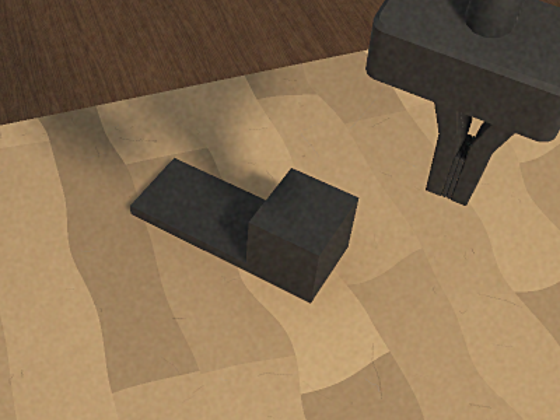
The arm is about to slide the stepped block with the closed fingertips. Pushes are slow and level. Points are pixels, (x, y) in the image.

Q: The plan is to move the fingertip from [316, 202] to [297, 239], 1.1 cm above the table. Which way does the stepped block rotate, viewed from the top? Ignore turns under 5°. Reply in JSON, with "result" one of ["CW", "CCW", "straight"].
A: {"result": "CW"}
